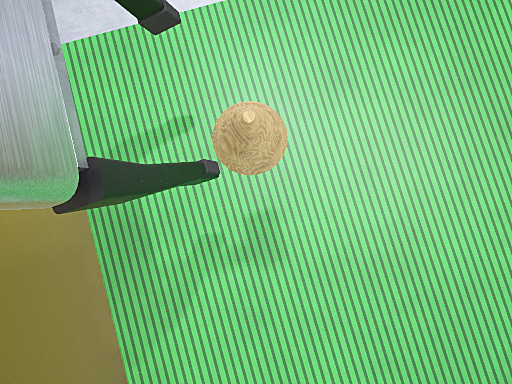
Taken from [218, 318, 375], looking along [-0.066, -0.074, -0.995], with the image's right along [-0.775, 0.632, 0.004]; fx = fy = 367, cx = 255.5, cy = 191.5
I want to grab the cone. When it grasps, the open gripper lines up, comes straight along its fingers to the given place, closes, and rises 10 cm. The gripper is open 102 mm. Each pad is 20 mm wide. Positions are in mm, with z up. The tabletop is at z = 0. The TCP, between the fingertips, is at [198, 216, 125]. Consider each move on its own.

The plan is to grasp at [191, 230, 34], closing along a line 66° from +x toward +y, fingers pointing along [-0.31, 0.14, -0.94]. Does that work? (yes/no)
no

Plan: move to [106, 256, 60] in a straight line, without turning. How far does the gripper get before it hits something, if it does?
All the way

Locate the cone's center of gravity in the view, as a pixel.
[249, 132]

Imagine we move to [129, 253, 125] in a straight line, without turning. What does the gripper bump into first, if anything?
Nothing

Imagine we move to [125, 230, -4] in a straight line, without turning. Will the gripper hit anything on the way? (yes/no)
yes

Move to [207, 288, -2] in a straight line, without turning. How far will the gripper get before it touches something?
About 103 mm
